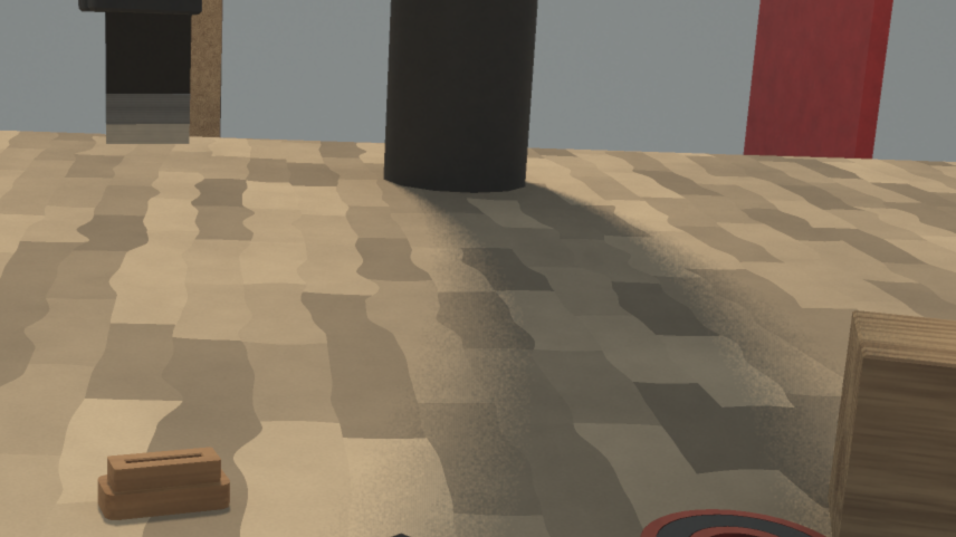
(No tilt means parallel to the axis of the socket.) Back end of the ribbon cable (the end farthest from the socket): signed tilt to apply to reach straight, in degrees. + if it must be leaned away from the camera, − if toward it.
12.7°
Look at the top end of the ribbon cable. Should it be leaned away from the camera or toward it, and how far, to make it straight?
Away from the camera, 12.7 degrees
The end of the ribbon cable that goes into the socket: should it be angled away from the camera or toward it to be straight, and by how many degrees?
Toward the camera, 12.7°
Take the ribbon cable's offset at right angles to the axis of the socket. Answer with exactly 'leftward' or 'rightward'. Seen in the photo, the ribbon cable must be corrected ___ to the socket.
rightward
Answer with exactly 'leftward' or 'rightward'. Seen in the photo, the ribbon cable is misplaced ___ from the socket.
leftward
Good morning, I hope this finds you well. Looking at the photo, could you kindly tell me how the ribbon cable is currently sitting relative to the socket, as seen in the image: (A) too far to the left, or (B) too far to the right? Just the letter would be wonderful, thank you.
A
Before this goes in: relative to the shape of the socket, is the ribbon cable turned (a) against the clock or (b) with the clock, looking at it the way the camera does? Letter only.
b
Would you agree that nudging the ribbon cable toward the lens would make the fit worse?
Yes
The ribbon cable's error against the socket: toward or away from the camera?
Toward
